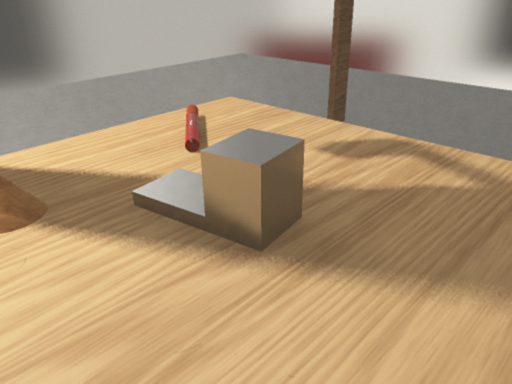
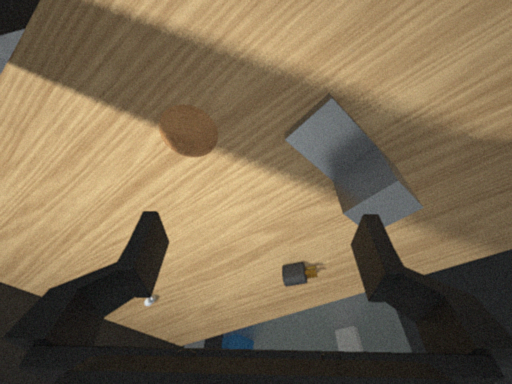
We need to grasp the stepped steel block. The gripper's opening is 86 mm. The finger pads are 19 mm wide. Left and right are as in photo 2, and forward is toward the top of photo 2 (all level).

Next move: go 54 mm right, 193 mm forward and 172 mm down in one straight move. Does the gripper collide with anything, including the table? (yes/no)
yes
